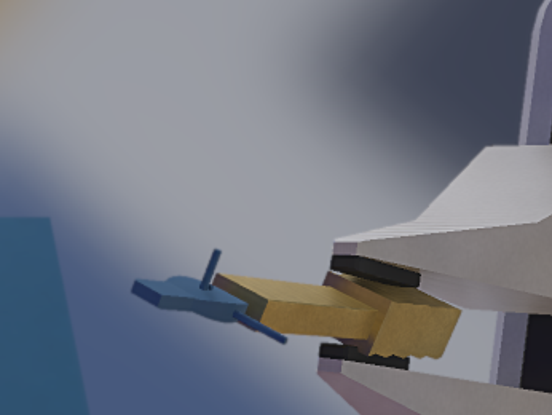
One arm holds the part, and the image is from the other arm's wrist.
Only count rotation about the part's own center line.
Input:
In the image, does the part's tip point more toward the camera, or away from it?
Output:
toward
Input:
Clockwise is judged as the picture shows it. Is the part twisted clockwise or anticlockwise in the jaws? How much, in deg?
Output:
19.8° clockwise
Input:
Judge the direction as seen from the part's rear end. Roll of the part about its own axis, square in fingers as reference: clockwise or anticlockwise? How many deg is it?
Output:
19.8° anticlockwise
